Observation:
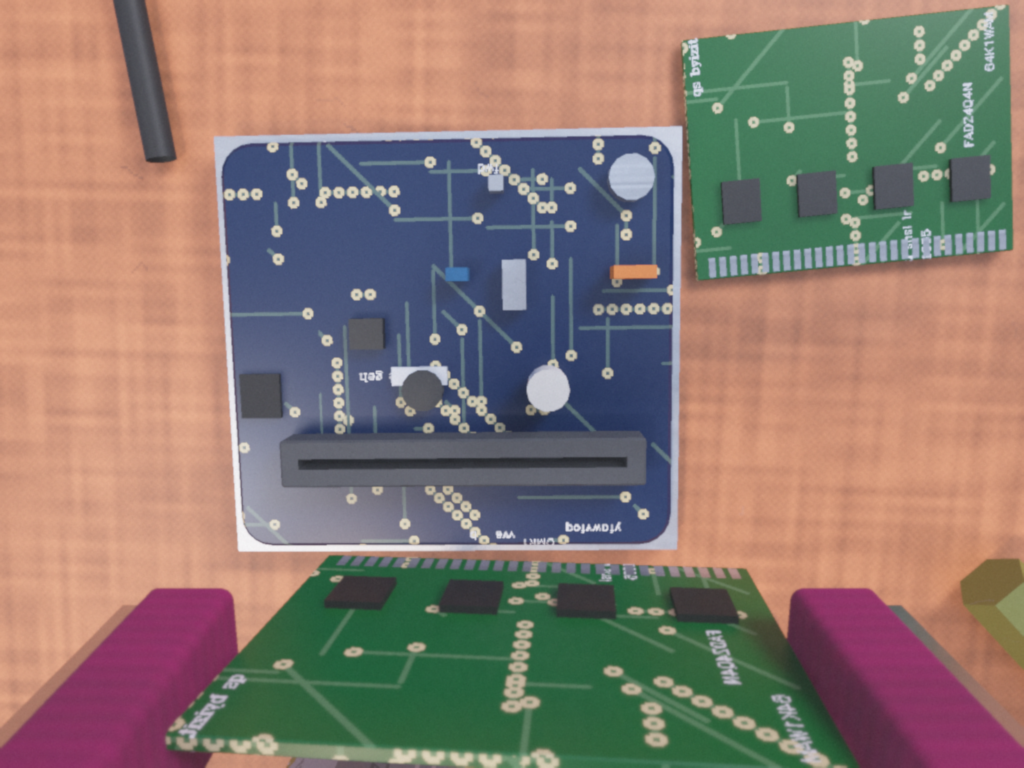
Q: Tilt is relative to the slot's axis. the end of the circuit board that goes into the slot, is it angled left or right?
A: right
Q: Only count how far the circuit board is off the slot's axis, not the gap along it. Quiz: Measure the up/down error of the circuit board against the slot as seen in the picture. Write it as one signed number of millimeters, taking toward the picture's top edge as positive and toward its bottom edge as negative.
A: -8 mm
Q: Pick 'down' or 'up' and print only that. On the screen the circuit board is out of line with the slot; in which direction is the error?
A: down
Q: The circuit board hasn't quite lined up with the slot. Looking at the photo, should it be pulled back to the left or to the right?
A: It should be pulled back to the left.
